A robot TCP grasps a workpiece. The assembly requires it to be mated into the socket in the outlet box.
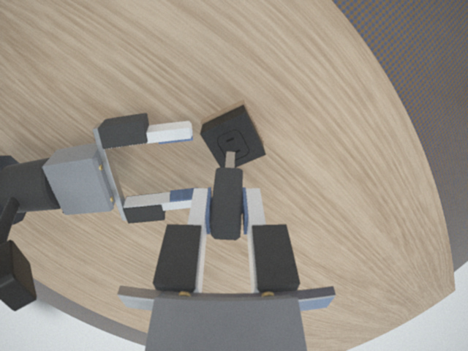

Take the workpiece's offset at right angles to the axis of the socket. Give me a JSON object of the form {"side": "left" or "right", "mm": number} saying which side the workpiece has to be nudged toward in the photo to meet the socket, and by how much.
{"side": "right", "mm": 2.3}
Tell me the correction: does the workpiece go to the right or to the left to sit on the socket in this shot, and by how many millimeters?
To the right, 2.3 millimeters
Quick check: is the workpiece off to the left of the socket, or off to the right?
It's off to the left.
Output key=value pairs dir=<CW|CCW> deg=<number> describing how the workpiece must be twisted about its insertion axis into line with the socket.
dir=CCW deg=27
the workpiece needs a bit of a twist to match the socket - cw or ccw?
ccw
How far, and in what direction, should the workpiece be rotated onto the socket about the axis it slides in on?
27 degrees counterclockwise
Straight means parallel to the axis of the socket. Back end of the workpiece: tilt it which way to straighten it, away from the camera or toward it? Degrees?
Toward the camera, 16°
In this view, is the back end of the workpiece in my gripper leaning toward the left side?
Yes
